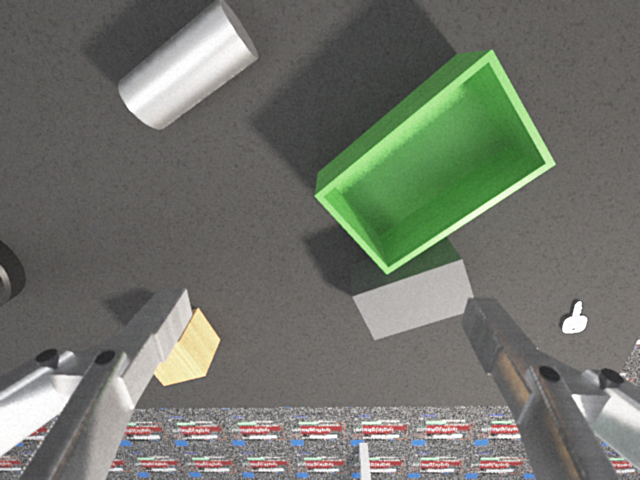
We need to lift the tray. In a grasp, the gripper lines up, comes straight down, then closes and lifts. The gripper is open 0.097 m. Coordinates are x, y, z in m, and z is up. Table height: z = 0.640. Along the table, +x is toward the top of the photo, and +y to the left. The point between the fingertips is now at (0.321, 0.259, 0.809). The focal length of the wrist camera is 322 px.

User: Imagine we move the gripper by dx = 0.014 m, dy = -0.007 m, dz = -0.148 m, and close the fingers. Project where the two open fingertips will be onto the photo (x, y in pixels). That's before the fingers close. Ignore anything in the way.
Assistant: (273, 159) and (404, 162)

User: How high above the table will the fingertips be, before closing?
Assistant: 0.021 m

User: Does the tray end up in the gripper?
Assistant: Yes.

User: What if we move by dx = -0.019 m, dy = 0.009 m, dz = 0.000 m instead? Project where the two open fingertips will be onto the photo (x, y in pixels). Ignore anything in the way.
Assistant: (174, 339) and (428, 348)

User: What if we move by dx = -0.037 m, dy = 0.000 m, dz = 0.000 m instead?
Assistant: (206, 373) and (444, 382)

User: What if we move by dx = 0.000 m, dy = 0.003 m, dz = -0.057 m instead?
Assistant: (227, 230) and (417, 235)
